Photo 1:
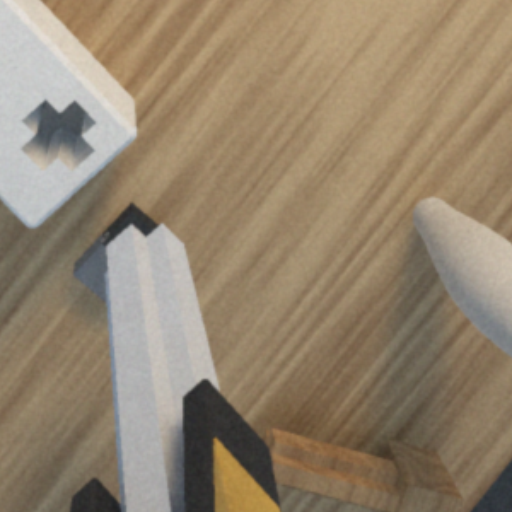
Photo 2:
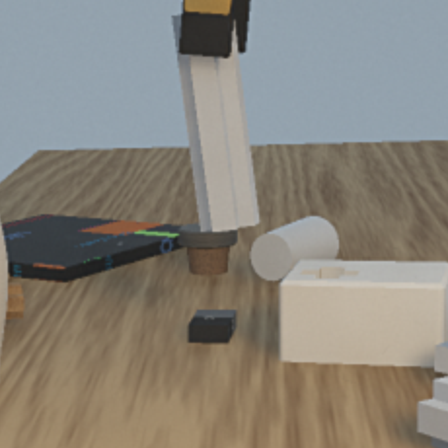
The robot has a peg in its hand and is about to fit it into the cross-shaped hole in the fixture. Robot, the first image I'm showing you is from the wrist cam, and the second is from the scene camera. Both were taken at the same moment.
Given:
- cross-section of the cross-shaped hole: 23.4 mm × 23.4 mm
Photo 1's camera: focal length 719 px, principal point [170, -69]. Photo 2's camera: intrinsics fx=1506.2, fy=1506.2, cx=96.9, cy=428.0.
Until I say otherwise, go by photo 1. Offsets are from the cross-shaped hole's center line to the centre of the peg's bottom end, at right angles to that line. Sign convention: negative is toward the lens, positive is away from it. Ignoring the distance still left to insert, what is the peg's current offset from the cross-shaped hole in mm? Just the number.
30.4
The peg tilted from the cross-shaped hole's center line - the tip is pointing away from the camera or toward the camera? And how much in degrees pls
Toward, 6 deg
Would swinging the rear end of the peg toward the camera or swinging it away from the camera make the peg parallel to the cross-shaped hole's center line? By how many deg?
Toward, 6 deg
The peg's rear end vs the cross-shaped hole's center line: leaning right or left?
Right
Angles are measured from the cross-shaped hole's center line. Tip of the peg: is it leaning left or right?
Left.
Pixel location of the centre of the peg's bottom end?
[144, 258]
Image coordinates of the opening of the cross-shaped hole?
[58, 135]
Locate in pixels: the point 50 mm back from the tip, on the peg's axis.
[165, 394]
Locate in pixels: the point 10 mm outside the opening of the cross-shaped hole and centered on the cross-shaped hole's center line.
[56, 147]
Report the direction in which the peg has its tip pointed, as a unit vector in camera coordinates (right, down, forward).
[-0.13, -0.19, 0.97]
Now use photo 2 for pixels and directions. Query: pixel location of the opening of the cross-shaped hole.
[329, 272]
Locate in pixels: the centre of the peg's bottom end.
[230, 226]
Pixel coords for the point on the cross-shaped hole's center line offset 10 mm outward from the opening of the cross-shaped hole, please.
[330, 248]
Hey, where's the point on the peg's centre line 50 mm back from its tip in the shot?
[214, 105]
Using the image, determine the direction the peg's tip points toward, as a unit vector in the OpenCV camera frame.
[0.15, 0.96, 0.23]
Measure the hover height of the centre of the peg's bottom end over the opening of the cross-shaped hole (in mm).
18.2 mm
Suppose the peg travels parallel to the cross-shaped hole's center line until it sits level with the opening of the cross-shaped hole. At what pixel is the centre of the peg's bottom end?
[230, 269]
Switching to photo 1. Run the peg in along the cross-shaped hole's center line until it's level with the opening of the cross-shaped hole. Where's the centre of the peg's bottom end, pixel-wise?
[142, 229]
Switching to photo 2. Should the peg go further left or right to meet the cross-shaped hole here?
right
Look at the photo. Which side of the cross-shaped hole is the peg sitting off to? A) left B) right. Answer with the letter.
A
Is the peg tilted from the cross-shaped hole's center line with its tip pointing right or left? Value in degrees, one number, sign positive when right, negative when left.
+7
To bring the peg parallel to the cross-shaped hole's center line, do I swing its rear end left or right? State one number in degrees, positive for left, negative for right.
-7
